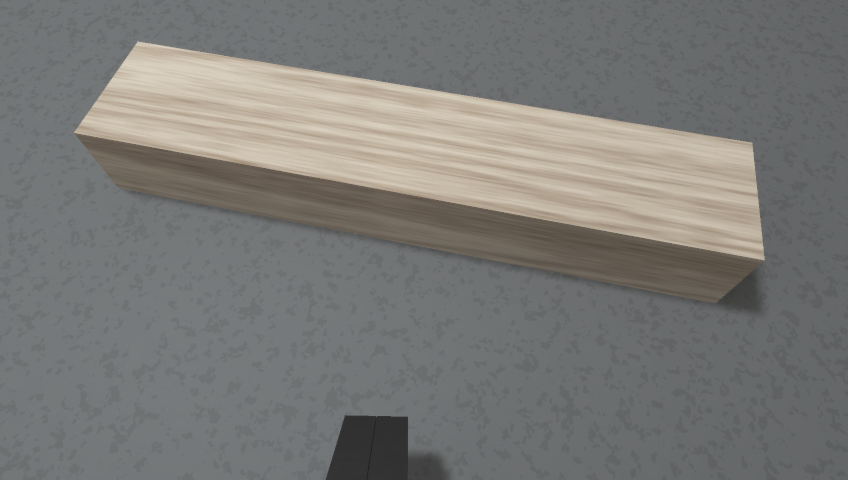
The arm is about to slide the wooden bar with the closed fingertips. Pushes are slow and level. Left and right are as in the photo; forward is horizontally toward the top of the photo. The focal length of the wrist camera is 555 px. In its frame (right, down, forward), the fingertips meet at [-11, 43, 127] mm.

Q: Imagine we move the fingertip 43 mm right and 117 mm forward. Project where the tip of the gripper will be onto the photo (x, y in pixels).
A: [521, 67]

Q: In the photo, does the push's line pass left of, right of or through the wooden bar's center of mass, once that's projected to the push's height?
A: Right of it

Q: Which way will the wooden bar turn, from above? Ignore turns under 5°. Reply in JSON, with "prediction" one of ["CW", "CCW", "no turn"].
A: {"prediction": "CCW"}
